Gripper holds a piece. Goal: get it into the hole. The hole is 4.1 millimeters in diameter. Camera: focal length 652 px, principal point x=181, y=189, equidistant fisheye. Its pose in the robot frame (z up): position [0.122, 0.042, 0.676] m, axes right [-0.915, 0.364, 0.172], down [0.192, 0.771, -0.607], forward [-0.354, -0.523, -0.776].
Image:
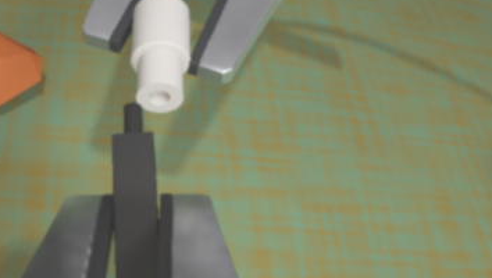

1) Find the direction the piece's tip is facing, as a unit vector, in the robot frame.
[-0.25, -0.93, 0.25]
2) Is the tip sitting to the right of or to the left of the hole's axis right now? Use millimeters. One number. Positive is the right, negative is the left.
-5
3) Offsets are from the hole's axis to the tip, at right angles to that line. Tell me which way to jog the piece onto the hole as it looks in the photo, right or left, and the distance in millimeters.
Right, 5 millimeters
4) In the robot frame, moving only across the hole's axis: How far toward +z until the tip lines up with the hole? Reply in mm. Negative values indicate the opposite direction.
2
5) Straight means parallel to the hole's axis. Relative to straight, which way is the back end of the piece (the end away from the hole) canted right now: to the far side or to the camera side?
Far side
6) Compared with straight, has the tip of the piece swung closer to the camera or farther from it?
closer
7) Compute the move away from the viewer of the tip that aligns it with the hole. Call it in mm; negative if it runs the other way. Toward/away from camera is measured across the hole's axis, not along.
-1
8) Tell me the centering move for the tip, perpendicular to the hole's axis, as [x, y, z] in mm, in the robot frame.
[-4.6, 2.0, 2.0]
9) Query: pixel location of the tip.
x=132, y=106
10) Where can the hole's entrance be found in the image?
x=159, y=98
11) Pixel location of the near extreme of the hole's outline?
x=160, y=91
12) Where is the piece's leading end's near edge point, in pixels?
x=132, y=102
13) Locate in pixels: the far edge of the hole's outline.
x=159, y=104
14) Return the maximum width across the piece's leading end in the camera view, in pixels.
19 px
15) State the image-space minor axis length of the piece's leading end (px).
9 px
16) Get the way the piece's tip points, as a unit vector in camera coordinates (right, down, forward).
[-0.06, -0.92, 0.38]
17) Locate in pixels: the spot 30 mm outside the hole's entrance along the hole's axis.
x=157, y=235
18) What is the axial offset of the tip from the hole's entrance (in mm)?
1 mm
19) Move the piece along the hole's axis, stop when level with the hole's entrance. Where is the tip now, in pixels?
x=133, y=101
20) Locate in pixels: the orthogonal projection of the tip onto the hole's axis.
x=159, y=103
